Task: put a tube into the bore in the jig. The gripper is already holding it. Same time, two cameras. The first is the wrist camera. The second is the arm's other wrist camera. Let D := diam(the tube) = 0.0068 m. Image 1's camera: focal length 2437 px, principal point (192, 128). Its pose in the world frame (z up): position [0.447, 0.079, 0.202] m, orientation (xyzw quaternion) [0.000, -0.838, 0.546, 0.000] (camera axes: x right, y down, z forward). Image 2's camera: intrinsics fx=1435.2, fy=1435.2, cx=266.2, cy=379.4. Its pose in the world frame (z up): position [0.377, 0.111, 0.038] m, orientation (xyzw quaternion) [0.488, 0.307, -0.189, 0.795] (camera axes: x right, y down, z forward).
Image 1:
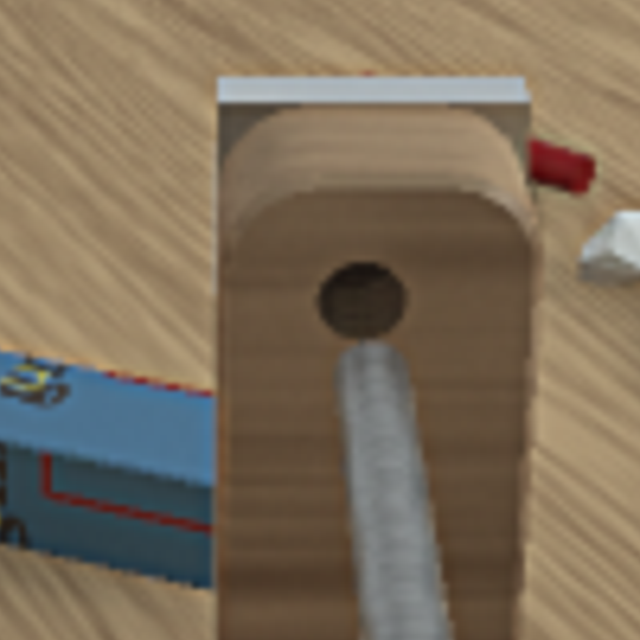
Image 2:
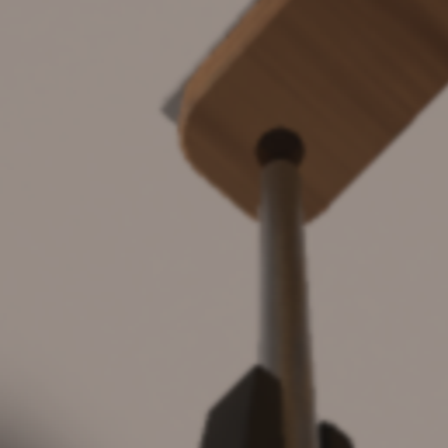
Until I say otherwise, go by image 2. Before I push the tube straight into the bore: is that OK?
Yes. It's lined up and straight, so guide it straight in.
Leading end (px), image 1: (371, 374)
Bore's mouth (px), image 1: (362, 301)
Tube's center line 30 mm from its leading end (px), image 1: (396, 564)
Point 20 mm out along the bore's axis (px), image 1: (376, 408)
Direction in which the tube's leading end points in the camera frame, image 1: [0.00, -0.40, 0.91]
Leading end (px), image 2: (280, 179)
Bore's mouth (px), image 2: (280, 151)
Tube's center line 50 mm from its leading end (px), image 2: (284, 304)
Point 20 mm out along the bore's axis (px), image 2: (281, 190)
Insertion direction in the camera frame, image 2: [0.00, -0.45, 0.89]
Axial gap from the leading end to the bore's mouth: 14.3 mm
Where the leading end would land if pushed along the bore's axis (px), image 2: (280, 152)
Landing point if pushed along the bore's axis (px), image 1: (360, 299)
